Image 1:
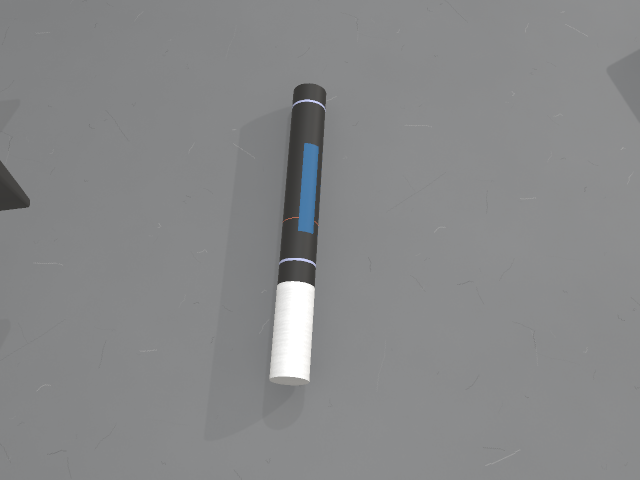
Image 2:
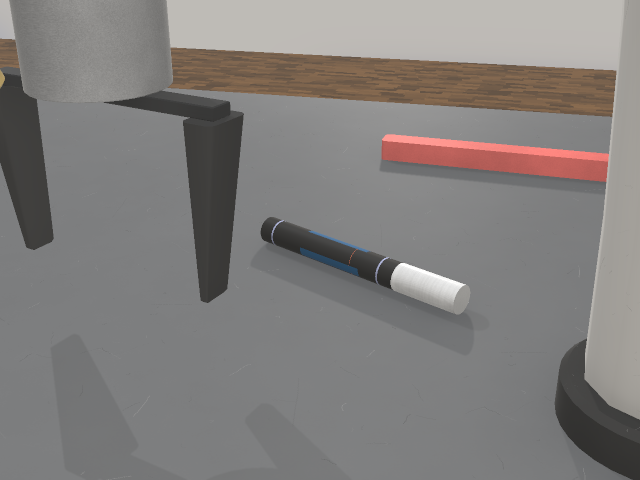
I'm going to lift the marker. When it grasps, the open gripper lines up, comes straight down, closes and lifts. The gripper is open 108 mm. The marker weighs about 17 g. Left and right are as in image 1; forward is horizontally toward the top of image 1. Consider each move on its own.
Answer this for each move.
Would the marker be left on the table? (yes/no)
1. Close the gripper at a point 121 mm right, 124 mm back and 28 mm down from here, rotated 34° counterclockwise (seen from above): yes
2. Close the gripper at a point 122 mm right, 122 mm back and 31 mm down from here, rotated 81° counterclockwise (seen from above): no
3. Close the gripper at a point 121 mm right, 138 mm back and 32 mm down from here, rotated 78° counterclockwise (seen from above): yes
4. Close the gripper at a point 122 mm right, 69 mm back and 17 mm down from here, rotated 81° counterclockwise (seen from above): yes
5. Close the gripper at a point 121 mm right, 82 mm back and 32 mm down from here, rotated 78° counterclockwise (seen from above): no
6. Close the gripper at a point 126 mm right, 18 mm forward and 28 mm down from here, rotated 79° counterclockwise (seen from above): no
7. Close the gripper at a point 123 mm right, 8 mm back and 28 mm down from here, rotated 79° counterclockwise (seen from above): no
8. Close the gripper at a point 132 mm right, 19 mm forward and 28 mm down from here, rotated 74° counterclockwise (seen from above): no
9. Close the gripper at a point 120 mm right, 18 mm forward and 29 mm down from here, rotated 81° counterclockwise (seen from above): no
